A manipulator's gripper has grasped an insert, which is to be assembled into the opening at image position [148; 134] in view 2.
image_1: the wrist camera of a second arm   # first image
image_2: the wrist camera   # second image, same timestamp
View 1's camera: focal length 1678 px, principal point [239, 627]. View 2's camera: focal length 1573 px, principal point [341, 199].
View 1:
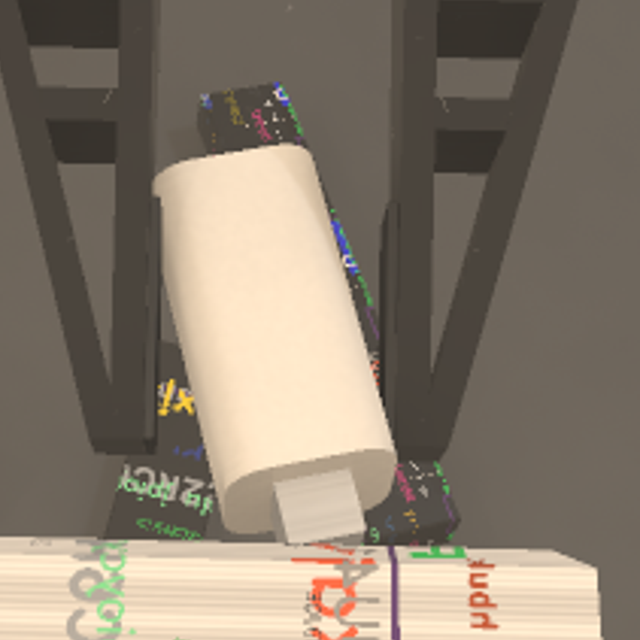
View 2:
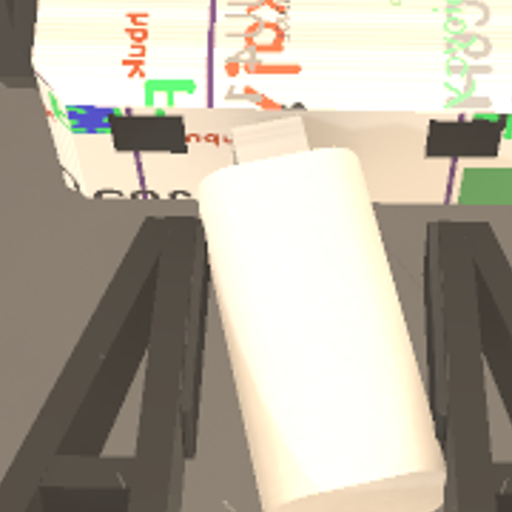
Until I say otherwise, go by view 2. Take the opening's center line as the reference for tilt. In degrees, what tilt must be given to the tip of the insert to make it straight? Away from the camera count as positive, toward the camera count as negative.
-3°
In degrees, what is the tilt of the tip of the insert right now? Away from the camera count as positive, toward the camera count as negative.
+3°
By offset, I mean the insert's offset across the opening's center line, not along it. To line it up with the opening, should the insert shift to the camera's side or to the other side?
the other side
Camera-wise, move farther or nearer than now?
Farther
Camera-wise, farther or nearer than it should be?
Nearer
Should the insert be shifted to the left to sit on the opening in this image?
Yes
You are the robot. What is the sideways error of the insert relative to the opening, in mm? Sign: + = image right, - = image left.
+9.4 mm
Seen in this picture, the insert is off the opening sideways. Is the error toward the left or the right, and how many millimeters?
Toward the right, 9.4 mm
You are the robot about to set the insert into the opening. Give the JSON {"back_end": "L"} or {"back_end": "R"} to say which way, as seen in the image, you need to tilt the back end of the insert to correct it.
{"back_end": "L"}
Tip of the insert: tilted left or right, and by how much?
Left by 14°
